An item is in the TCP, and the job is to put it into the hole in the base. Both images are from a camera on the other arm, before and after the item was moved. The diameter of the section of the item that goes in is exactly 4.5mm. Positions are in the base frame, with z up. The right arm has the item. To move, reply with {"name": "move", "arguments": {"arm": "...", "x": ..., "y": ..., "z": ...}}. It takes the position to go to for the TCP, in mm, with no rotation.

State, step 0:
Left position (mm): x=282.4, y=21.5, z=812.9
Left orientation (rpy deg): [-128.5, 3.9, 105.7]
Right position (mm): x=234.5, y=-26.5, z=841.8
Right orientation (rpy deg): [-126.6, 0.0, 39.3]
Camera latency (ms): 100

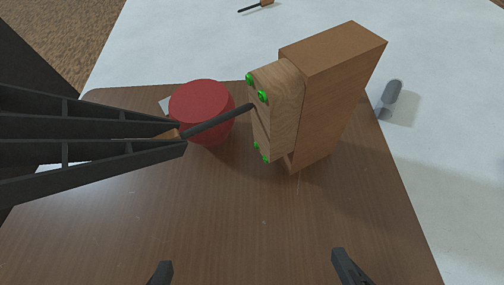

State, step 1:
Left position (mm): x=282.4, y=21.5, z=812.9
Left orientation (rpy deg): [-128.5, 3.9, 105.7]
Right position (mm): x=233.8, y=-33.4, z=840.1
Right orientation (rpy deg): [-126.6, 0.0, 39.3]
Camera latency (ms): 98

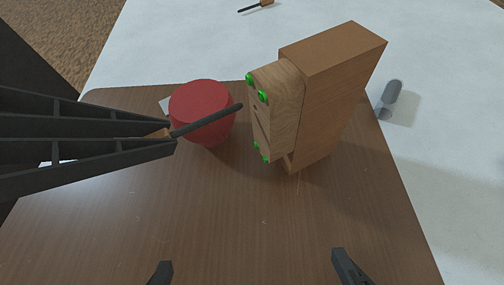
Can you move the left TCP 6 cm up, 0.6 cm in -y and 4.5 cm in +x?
{"name": "move", "arguments": {"arm": "left", "x": 327.4, "y": 15.5, "z": 872.9}}

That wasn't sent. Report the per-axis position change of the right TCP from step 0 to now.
x=-0.7, y=-6.9, z=-1.7
